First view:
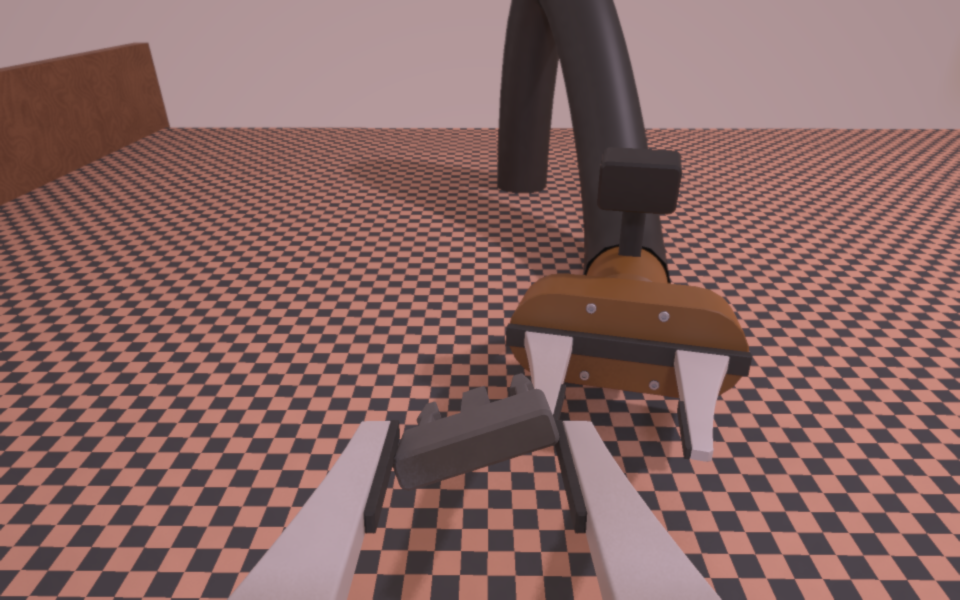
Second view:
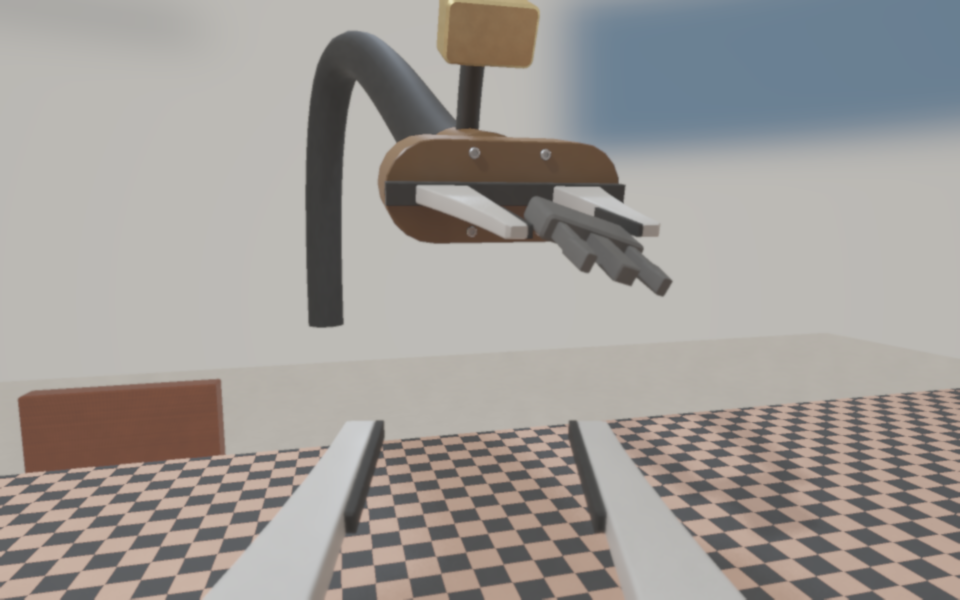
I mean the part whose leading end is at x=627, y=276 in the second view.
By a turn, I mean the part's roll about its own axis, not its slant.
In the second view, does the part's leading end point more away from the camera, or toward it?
toward
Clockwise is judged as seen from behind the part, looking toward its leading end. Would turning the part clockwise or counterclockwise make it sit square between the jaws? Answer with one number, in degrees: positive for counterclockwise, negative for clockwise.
-18
